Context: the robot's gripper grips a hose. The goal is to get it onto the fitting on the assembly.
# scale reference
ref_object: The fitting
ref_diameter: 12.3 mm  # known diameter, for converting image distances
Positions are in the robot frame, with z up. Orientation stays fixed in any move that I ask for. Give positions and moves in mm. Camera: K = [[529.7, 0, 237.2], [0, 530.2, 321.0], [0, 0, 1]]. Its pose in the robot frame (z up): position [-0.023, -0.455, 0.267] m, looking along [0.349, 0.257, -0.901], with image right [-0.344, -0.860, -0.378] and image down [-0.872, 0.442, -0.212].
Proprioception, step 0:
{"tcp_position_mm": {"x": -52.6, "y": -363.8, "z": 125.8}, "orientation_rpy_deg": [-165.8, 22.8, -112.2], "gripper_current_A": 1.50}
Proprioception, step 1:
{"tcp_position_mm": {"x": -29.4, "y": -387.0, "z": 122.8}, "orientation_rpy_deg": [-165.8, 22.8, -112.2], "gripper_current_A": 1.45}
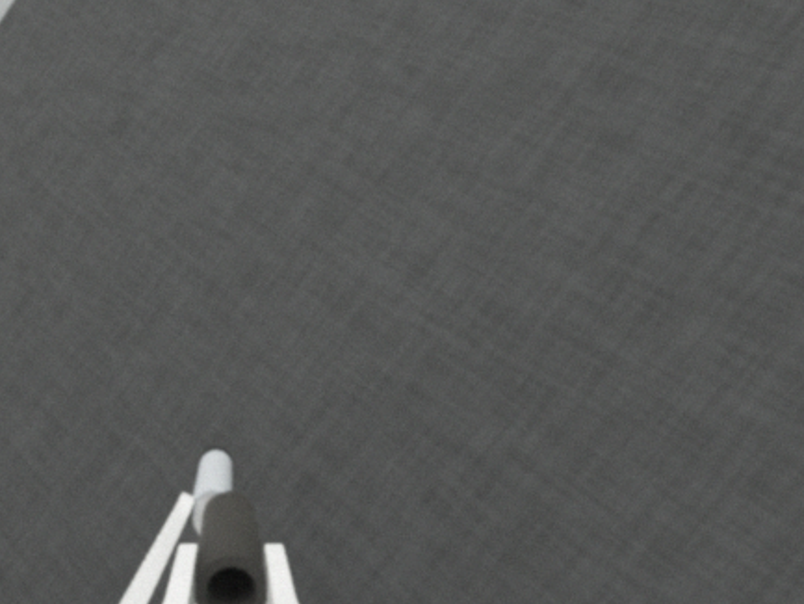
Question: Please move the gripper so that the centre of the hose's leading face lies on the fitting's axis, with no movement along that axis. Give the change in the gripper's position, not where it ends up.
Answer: {"x": -1.7, "y": 7.8, "z": 1.5}
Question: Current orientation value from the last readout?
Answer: [-165.8, 22.8, -112.2]
